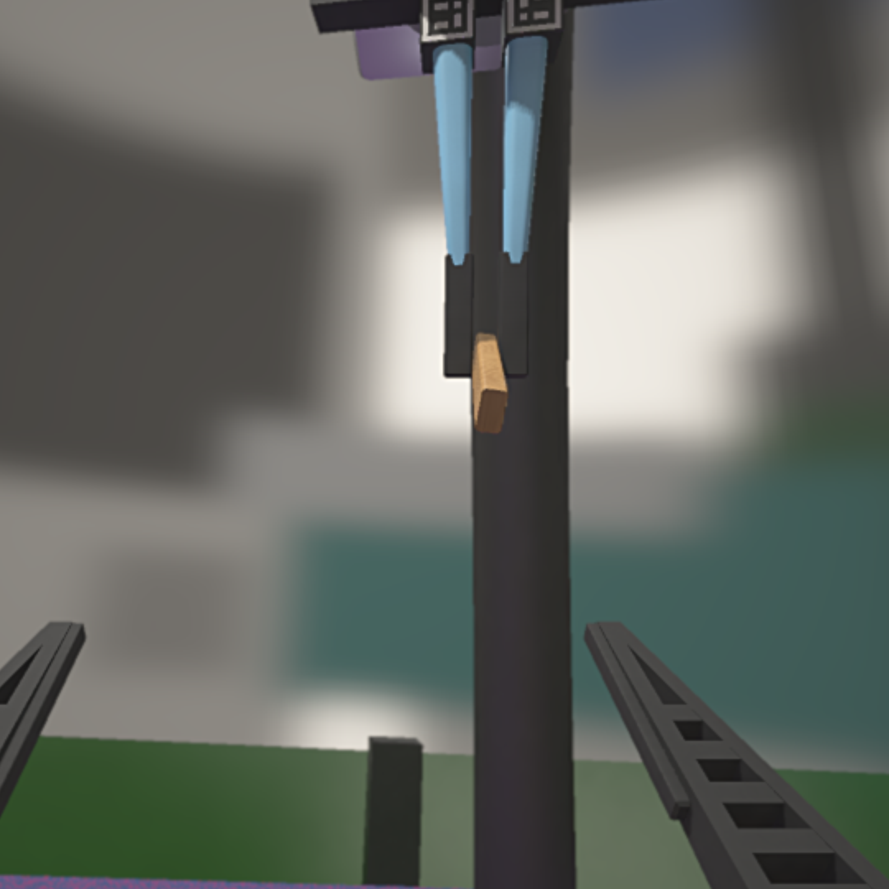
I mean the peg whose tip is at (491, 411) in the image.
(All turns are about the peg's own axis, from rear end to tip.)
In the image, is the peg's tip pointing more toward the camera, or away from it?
toward
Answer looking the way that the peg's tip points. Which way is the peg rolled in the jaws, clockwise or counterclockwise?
counterclockwise
